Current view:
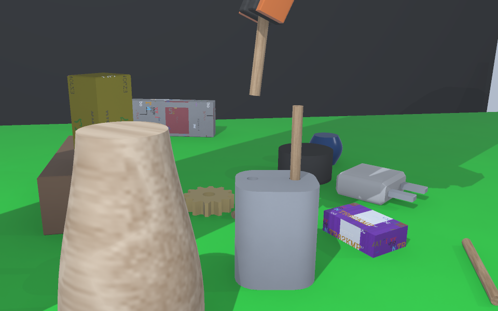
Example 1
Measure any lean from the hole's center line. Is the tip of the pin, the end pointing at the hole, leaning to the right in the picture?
No
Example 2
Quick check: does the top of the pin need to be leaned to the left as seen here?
Yes.
